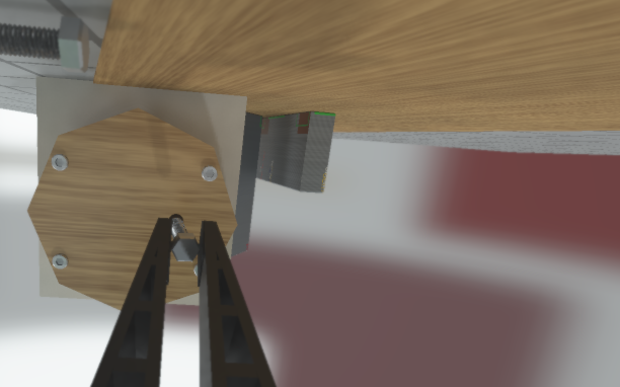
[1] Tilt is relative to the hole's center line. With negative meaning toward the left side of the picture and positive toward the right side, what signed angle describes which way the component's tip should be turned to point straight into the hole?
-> +7°

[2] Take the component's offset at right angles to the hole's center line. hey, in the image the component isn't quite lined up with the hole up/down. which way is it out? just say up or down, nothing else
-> up

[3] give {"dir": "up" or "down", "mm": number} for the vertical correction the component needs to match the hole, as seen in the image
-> {"dir": "down", "mm": 1}

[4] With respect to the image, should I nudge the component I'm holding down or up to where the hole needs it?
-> down

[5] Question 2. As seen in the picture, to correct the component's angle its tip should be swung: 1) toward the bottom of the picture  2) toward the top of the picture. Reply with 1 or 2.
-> 1

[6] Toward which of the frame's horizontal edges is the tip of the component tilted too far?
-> Toward the top edge
